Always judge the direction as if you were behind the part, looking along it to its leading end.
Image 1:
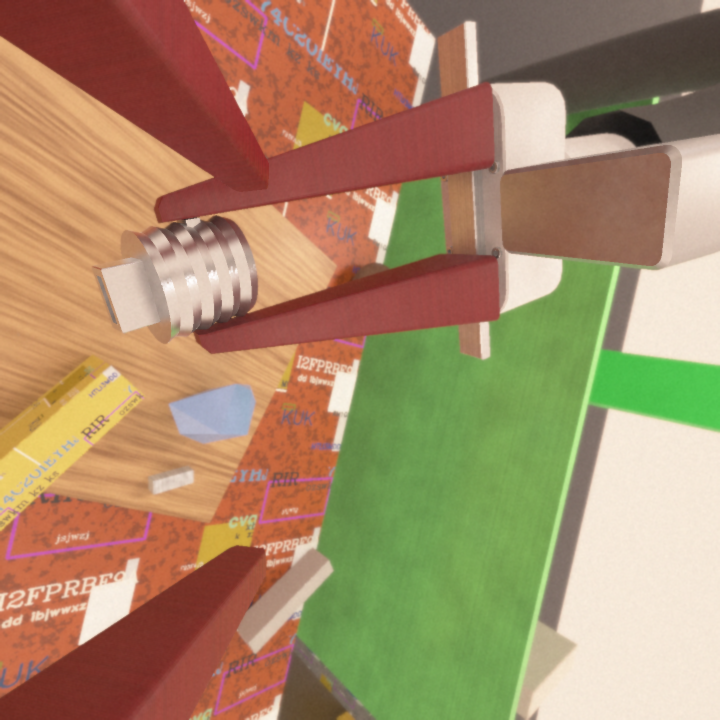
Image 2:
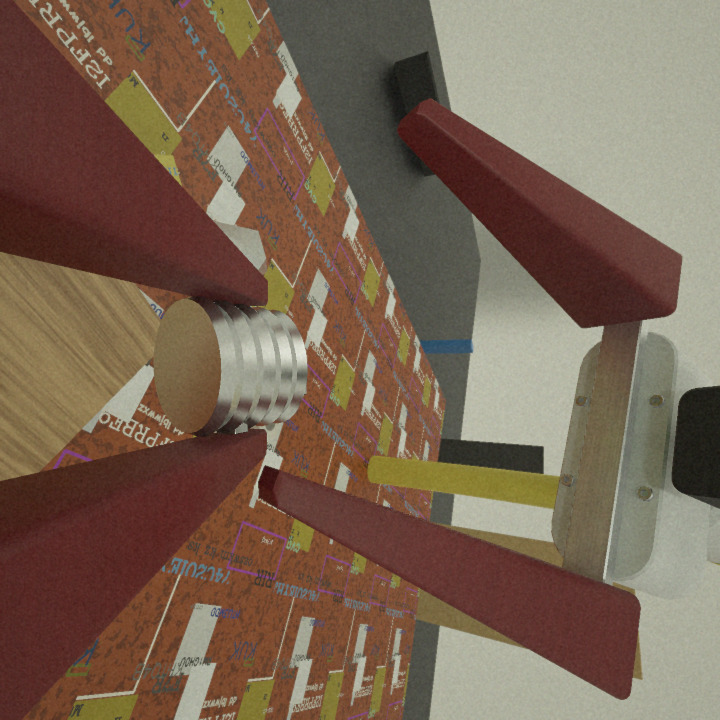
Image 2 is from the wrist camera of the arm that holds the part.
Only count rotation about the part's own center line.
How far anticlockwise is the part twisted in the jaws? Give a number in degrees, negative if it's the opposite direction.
7
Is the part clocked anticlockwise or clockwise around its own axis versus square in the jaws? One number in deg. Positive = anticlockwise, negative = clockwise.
7
